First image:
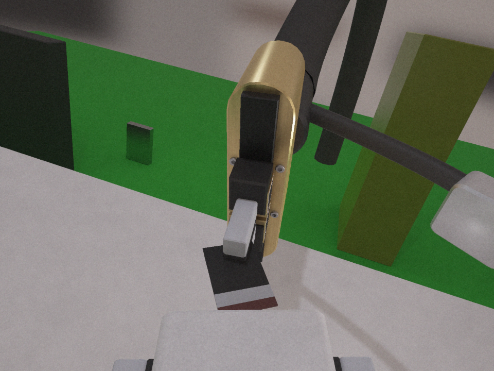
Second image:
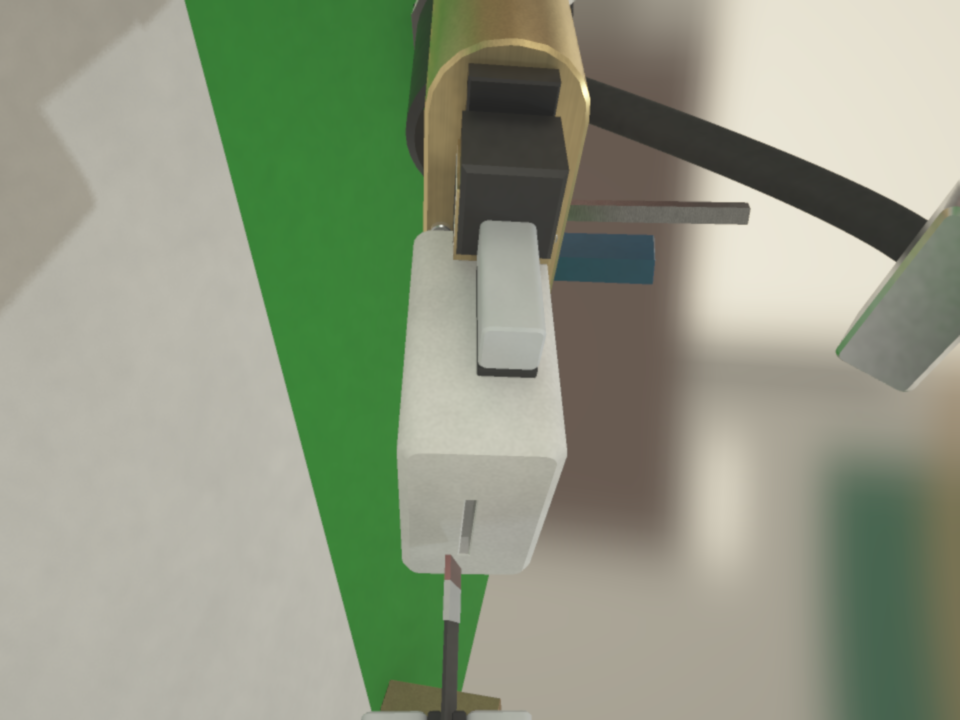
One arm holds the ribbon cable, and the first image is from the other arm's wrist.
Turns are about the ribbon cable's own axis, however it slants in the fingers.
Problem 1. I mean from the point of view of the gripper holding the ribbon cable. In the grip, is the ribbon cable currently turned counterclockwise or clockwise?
Counterclockwise
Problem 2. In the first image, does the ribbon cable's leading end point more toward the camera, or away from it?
Toward
